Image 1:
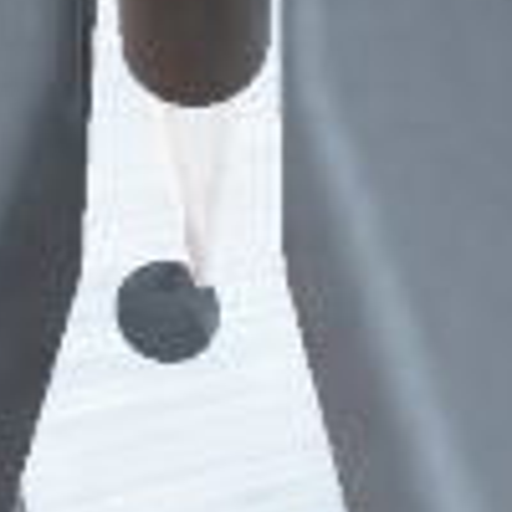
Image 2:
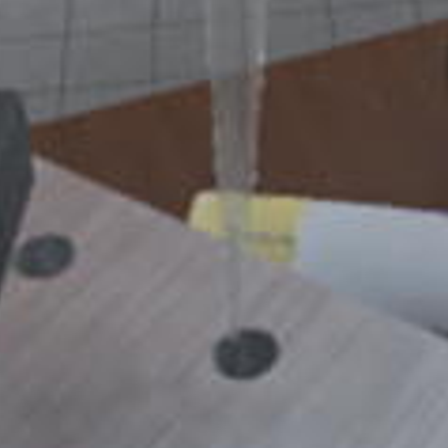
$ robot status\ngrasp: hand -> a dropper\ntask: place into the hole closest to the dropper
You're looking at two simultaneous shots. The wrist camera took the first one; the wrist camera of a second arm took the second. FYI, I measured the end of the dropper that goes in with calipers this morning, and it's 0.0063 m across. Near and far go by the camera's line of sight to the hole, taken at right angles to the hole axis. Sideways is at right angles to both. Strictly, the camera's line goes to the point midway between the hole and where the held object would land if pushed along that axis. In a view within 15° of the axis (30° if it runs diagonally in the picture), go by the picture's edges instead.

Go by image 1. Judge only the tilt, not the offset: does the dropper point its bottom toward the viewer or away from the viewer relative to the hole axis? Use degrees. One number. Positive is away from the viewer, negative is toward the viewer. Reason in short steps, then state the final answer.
Bottom at (202, 278)
30 mm back along its center line: (197, 126)
If it were straight, that would be at (289, 93)
The difference has a component of 64.2 px toward the viewer
At about 15.13 px/mm, that's 64.2 / 15.13 = 4.2 mm
Its back end leans asin(4.2 / 30) = 8° that way, so its bottom points away from the viewer
=> 8
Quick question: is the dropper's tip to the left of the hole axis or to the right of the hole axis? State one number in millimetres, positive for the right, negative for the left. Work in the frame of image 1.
1.2
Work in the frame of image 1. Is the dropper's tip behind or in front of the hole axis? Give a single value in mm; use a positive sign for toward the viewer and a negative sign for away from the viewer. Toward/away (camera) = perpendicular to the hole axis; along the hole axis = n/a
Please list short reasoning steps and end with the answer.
Image 1: bottom at (202, 278), hole at (168, 311)
Image 2: bottom at (234, 338), hole at (245, 353)
Let g be the gap along the axis, d the offset away from image 1's camera, and s the offset to the right in image 1
s ≈ 1.2 mm
In image 1 it looks 2.9 mm out along the axis: 0.39 g + 0.92 d - 0.01 s = 2.9
In image 2 it looks 1.7 mm out along the axis: 0.67 g - 0.74 d - 0.12 s = 1.7
Solving: g = 4.3 mm, d = 1.4 mm
=> -1.4
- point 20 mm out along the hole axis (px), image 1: (220, 196)
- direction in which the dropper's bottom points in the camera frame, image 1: [-0.02, 0.49, 0.87]
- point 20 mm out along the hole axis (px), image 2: (227, 218)
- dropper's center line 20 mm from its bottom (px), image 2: (235, 175)
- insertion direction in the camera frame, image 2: [0.03, 0.80, 0.60]
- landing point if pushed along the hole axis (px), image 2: (238, 365)
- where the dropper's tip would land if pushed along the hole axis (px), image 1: (191, 302)
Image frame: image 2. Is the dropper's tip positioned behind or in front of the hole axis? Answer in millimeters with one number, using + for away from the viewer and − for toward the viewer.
-1.5
